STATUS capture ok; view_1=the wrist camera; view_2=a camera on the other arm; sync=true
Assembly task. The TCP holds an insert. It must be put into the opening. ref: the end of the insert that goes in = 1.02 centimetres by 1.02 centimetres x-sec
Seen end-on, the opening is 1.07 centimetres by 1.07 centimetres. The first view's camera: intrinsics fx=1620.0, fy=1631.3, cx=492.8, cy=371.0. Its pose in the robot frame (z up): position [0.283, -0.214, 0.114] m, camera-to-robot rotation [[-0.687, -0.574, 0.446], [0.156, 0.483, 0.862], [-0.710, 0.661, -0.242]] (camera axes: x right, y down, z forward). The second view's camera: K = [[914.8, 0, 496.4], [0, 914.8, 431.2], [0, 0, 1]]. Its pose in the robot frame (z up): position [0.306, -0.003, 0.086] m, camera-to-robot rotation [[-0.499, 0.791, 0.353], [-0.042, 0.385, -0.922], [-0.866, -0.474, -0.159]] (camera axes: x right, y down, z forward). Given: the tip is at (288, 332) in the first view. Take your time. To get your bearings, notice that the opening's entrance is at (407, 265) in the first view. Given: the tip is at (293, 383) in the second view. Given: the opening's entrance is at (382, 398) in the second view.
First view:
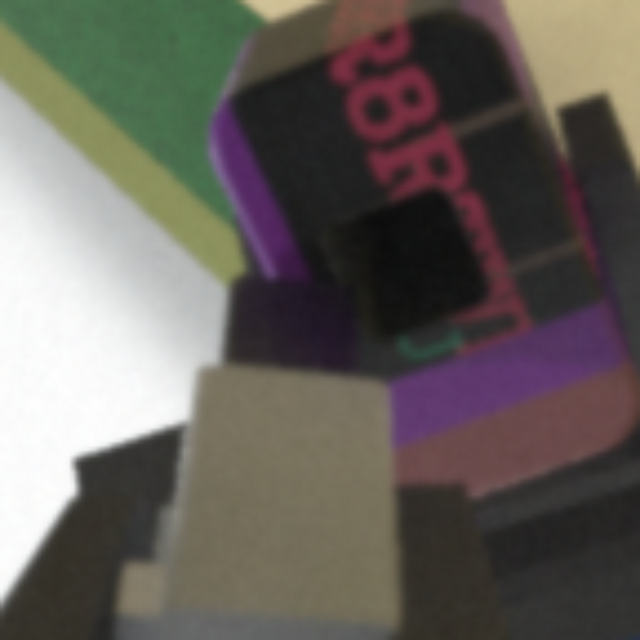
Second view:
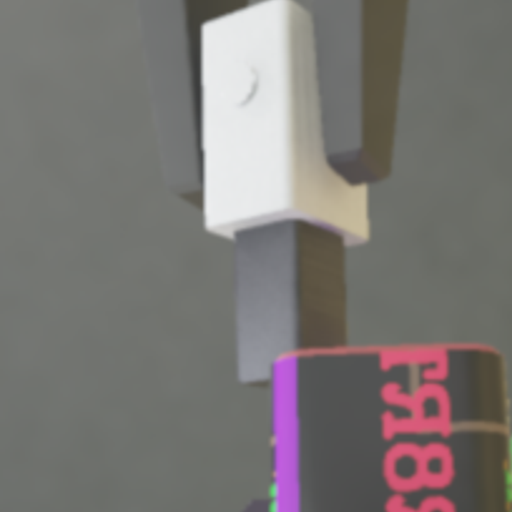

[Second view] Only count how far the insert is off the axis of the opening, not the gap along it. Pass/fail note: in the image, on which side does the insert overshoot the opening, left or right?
Left

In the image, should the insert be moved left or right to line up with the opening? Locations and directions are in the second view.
Right

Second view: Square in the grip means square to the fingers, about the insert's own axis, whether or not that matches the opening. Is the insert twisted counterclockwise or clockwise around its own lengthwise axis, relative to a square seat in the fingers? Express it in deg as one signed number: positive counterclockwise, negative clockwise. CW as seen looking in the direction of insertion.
-10.5
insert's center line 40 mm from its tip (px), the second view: (285, 67)
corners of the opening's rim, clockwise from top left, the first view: (319, 231), (444, 182), (494, 299), (372, 345)
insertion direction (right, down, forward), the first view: [-0.03, -0.43, 0.90]
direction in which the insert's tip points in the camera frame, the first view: [-0.08, -0.53, 0.84]
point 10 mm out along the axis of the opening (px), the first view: (404, 316)
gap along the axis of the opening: 2.1 mm
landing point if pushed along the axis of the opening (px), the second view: (294, 400)
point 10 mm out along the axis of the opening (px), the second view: (379, 321)
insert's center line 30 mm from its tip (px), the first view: (276, 573)

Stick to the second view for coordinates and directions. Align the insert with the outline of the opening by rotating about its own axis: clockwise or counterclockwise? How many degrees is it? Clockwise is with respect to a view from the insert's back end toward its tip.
counterclockwise, 31.3 deg

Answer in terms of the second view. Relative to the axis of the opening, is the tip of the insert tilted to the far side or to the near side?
far side

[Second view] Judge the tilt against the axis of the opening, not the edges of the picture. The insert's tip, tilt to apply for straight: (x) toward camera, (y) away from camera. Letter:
x
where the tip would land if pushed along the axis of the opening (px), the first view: (290, 321)

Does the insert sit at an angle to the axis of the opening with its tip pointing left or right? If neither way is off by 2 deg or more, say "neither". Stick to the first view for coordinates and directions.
left

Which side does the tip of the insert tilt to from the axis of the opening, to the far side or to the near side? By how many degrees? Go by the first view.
near side, 6.0 deg

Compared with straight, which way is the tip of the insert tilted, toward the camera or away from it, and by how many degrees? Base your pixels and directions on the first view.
Toward the camera, 6.0°

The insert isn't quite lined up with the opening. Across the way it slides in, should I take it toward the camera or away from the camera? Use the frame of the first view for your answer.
toward

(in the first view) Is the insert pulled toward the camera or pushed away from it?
pushed
